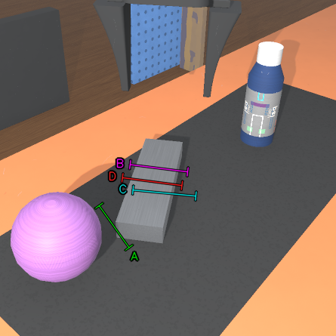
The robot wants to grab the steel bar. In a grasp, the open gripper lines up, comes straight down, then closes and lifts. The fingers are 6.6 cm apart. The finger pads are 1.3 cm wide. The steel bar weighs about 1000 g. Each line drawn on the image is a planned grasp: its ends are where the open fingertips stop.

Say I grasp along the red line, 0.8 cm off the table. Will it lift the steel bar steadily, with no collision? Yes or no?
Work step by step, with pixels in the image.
Open fingertips: (122, 177) and (181, 185)
Way in: clear.
The fingers overlap it by 1.2 cm from their tips.
Width at the pads: 4.4 cm
Once gripped, the pads press on it head-on.
Weight: about 1000 g
Center of mass: (153, 184), 0.7 cm horizontally from the middle of where it's gripped
The pads can hold that.
Answer: Yes
